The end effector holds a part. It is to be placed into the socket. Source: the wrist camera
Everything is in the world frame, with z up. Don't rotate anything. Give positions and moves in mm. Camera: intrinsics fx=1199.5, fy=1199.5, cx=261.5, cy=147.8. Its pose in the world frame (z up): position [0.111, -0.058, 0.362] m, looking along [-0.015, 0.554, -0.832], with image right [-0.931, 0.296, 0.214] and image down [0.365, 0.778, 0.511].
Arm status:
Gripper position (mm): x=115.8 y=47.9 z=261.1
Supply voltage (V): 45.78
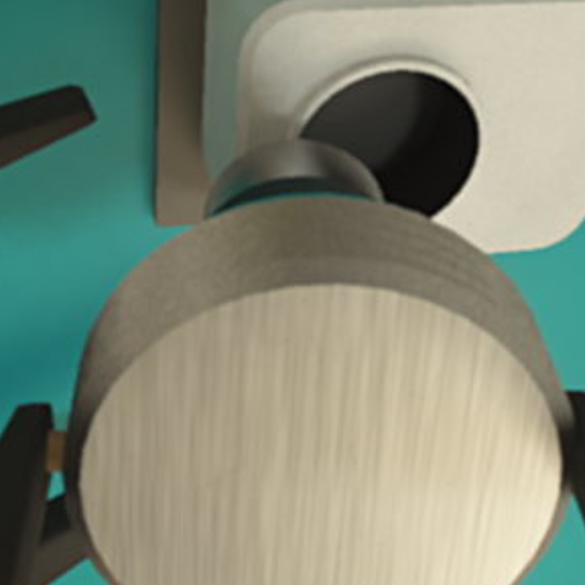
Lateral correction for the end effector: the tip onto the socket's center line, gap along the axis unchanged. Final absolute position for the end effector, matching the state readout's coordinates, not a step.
x=97.9 y=48.0 z=261.1
